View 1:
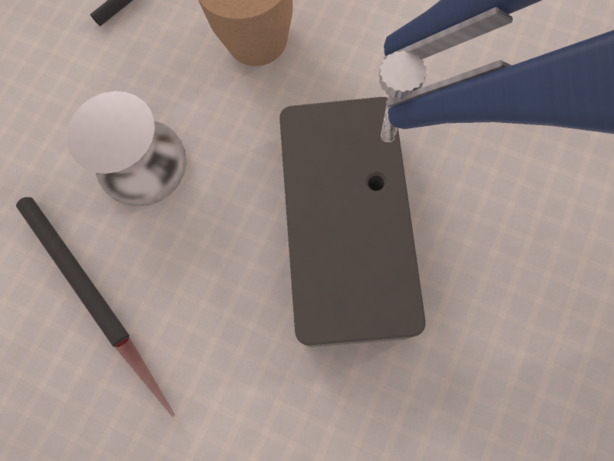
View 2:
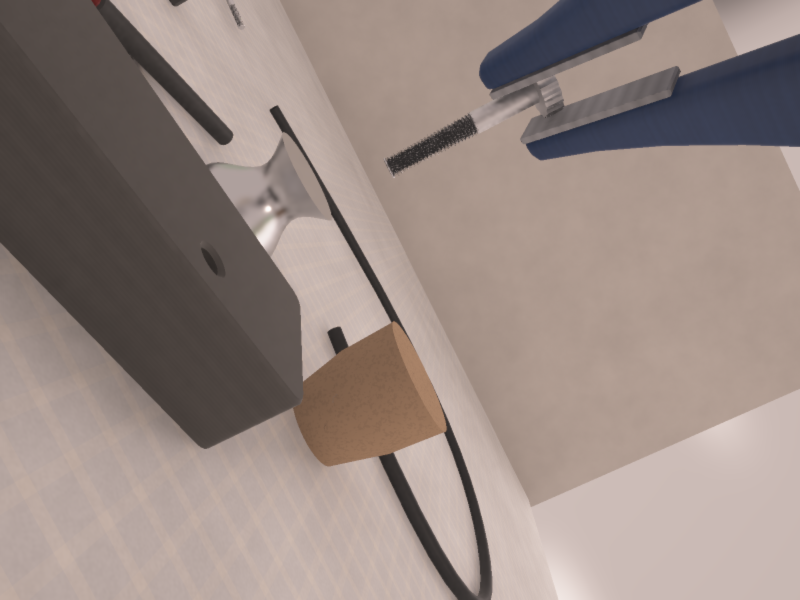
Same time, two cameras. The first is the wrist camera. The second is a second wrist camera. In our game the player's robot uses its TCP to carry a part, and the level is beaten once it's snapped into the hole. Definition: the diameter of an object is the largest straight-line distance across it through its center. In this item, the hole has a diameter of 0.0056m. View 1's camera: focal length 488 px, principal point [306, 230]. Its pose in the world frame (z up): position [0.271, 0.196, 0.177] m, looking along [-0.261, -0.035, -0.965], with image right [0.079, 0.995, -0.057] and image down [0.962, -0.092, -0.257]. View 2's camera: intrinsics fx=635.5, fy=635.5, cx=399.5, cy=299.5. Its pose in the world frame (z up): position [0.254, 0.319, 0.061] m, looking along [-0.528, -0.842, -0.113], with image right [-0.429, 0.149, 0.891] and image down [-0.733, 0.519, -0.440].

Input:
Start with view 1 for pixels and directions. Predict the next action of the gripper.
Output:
It's lined up and straight, so push it straight in.
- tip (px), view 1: [388, 135]
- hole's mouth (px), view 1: [376, 182]
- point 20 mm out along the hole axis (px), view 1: [381, 158]
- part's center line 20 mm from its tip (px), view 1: [397, 97]
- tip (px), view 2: [388, 168]
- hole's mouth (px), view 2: [213, 259]
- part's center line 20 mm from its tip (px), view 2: [493, 112]
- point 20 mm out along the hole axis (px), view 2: [311, 208]
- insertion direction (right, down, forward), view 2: [-0.89, 0.44, 0.11]
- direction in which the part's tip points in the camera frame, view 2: [-0.89, 0.44, 0.11]
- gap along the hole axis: 35.1 mm
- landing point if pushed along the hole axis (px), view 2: [212, 259]
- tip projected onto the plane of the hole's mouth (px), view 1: [377, 182]
